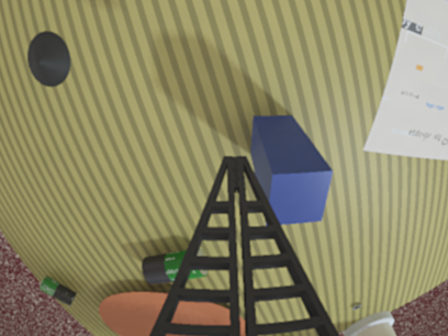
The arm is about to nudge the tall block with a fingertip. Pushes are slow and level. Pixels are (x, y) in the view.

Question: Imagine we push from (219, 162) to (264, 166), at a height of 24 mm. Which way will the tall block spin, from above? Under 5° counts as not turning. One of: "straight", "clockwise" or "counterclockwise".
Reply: counterclockwise
